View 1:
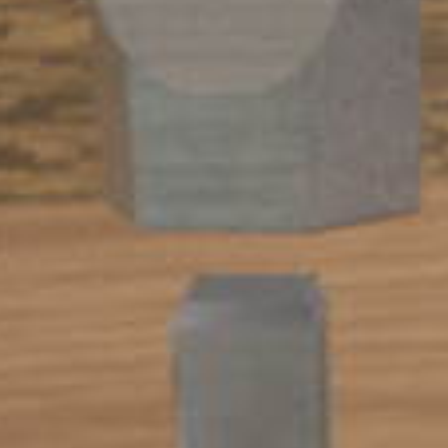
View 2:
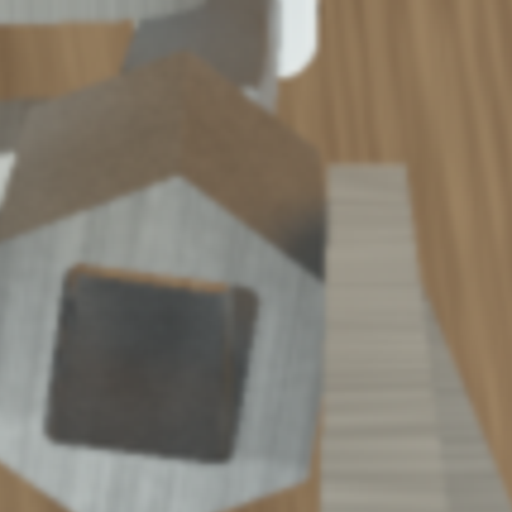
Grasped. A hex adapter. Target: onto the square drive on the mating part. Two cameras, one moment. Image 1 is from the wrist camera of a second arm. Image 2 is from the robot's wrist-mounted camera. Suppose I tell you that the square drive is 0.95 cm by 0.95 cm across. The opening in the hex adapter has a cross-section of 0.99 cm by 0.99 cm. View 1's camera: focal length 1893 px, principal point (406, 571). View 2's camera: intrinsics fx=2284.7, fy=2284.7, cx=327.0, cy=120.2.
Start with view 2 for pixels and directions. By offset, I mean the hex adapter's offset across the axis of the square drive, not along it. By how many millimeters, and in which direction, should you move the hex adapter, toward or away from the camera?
1 mm toward the camera

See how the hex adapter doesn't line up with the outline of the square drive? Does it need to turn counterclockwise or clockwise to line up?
counterclockwise

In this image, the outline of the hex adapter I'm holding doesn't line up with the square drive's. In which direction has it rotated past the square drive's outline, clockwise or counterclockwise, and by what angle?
Clockwise, 10°.

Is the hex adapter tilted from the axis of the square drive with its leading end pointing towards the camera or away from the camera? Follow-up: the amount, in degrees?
away, 1°
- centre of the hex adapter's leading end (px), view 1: (260, 209)
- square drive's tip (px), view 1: (251, 286)
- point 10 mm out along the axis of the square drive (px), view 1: (245, 128)
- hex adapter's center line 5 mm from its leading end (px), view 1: (257, 127)
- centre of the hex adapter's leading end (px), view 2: (162, 207)
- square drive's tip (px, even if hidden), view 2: (186, 167)
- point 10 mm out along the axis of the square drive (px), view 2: (175, 221)
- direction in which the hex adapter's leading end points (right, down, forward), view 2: [-0.04, -0.29, 0.96]
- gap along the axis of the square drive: 5 mm
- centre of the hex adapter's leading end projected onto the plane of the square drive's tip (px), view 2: (169, 180)
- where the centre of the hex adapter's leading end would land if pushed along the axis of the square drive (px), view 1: (263, 291)

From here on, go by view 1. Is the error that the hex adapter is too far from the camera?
No

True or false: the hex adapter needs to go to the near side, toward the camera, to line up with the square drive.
False
